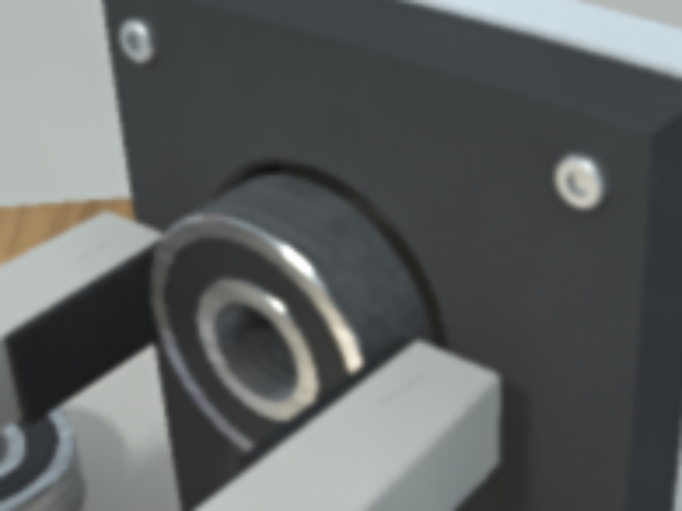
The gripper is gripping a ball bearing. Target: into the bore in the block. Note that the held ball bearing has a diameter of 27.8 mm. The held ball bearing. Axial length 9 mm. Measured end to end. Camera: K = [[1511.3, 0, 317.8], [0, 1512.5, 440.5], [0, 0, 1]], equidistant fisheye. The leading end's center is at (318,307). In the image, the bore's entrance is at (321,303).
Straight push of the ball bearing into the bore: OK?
Yes. It's lined up and straight, so push it straight in.

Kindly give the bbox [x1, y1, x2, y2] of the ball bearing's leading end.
[212, 175, 433, 432]

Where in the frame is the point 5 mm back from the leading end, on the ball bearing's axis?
(283,332)

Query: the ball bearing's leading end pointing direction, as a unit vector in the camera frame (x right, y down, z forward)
[0.65, -0.51, 0.56]

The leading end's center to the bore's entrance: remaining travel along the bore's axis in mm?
1 mm

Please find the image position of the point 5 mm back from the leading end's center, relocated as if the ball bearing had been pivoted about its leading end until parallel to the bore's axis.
(283,332)

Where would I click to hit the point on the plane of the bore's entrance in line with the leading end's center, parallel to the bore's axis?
(321,304)
